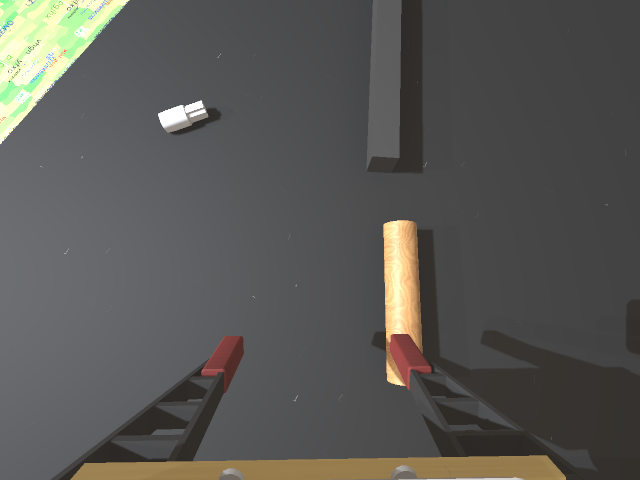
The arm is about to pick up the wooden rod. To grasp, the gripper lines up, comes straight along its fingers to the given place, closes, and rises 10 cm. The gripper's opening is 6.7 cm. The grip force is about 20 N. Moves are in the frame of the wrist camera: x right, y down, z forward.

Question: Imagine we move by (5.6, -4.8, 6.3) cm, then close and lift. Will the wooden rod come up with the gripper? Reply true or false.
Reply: false

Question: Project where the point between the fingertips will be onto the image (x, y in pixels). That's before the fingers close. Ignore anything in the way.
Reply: (401, 240)
